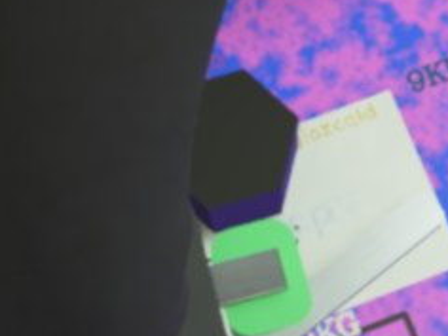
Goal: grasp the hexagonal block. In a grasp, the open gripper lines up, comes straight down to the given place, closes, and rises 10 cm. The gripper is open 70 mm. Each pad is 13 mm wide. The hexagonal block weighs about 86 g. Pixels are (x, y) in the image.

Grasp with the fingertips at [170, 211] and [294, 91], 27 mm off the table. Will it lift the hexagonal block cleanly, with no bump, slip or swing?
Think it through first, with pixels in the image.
Way in: clear.
The fingers overlap it by 16 mm from their tips.
Width at the pads: 50 mm
Once gripped, the pads press on it head-on.
Weight: about 86 g
Center of mass: [228, 153], 2 mm horizontally from the middle of where it's gripped
The pads can hold that.
Answer: Yes
